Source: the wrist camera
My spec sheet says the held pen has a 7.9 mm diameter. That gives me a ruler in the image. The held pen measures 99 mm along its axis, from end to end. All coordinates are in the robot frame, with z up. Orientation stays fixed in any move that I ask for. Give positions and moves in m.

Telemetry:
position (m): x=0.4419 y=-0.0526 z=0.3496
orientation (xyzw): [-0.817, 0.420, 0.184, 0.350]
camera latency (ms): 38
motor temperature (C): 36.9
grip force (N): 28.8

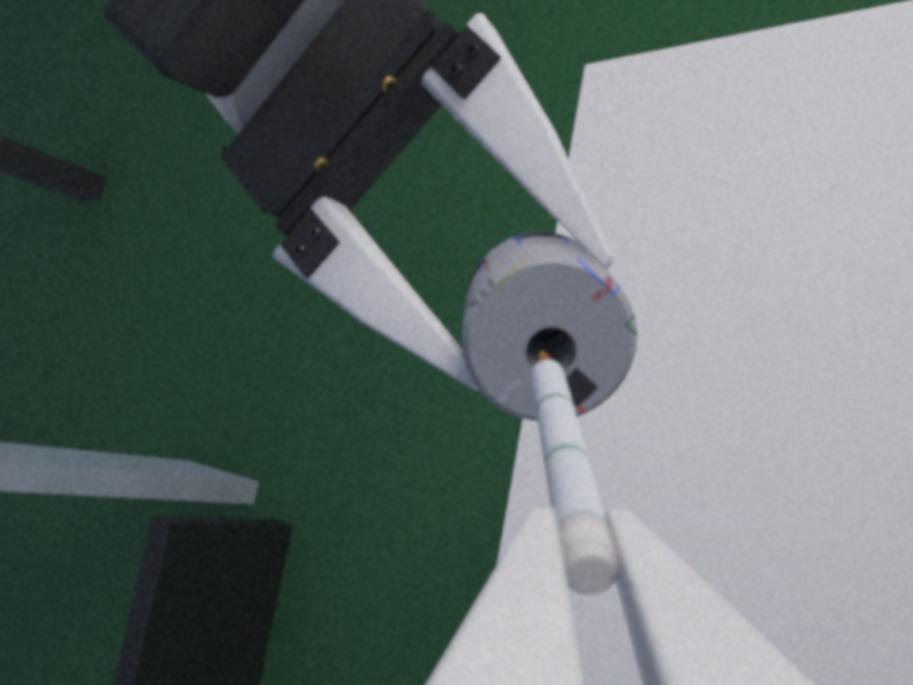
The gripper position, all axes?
x=0.4419 y=-0.0526 z=0.3496
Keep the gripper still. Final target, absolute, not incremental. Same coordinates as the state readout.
x=0.4419 y=-0.0526 z=0.3496
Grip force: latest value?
28.8 N
